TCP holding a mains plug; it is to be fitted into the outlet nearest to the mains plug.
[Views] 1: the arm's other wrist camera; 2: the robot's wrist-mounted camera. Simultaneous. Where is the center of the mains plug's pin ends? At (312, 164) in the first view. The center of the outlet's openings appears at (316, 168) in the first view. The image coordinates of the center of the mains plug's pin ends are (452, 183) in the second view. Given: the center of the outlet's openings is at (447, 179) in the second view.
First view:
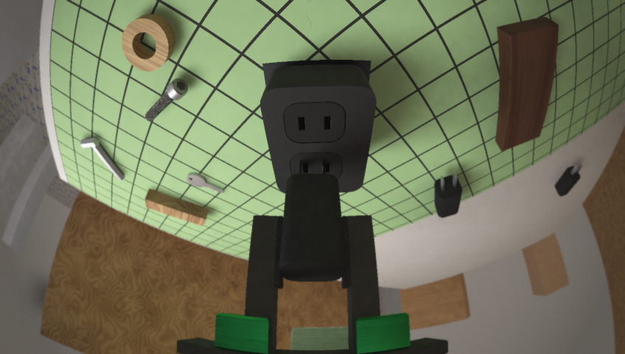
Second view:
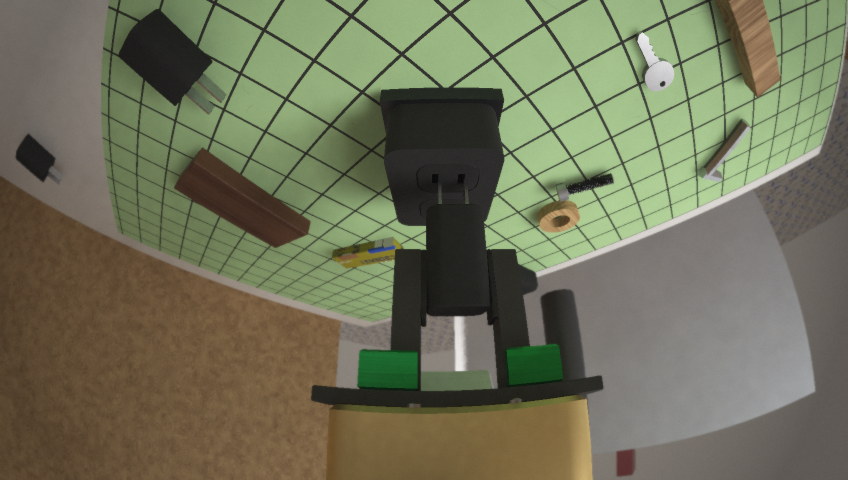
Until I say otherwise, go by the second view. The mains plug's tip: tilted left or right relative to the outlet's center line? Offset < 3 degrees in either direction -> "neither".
neither

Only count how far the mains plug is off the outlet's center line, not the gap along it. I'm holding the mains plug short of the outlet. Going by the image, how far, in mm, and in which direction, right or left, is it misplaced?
1.9 mm, right

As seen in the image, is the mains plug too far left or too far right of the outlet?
Too far right

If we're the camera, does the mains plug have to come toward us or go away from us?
toward us

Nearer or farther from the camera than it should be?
farther

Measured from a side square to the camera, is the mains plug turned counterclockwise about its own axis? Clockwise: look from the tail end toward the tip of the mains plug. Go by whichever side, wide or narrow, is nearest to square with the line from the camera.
No
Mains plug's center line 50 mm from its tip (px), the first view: (312, 244)
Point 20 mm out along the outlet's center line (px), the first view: (316, 195)
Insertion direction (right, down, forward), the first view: [0.00, -0.73, 0.68]
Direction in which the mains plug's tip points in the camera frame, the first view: [0.00, -0.73, 0.68]
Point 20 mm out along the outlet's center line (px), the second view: (449, 215)
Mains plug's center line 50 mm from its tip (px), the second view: (456, 281)
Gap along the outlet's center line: 0.0001 m
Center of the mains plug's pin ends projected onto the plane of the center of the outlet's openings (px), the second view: (452, 183)
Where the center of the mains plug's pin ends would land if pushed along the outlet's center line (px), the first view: (312, 163)

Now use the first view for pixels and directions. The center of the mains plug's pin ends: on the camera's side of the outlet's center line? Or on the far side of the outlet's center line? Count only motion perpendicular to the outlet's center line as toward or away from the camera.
Camera's side

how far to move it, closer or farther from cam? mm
farther, 3.5 mm

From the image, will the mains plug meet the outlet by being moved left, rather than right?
No

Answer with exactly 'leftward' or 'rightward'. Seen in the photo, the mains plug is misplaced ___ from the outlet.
leftward
